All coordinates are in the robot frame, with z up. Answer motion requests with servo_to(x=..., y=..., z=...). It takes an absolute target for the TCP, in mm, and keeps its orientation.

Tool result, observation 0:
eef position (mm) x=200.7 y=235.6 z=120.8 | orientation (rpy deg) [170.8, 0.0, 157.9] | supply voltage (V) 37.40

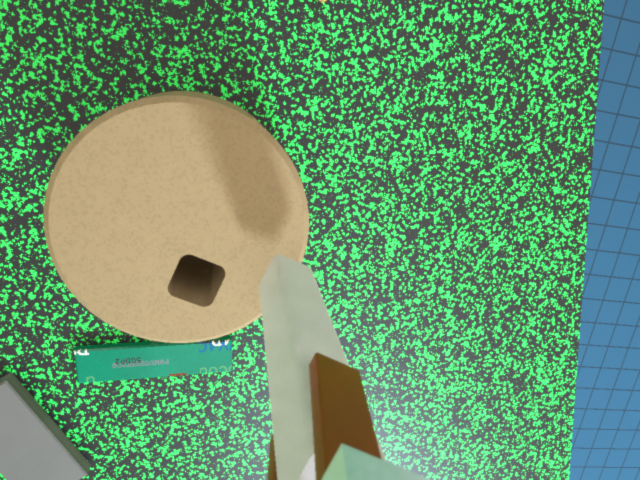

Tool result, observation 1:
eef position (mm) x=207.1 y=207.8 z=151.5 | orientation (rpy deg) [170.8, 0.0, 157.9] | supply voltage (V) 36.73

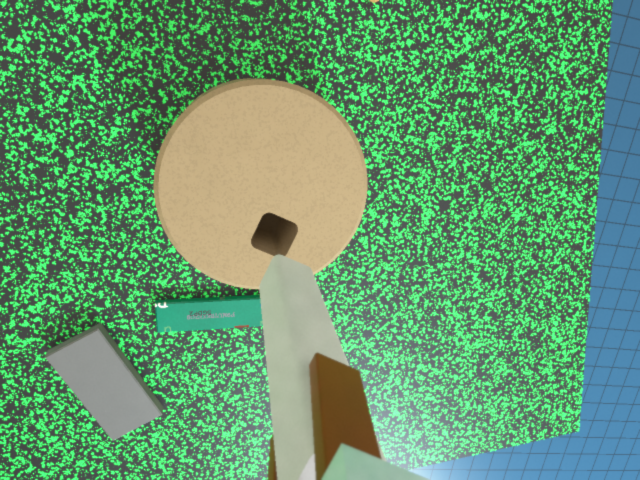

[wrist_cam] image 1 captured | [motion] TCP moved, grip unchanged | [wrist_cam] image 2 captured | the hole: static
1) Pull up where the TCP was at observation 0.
x=200.7 y=235.6 z=120.8

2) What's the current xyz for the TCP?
x=207.1 y=207.8 z=151.5

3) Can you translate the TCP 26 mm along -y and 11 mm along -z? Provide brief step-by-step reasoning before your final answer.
Now at x=207.1 y=207.8 z=151.5
Move by x=0.0 y=-26.0 z=-11.0
x: 207.1 + 0.0 = 207.1
y: 207.8 - 26.0 = 181.8
z: 151.5 - 11.0 = 140.5
Final answer: servo_to(x=207.1, y=181.8, z=140.5)
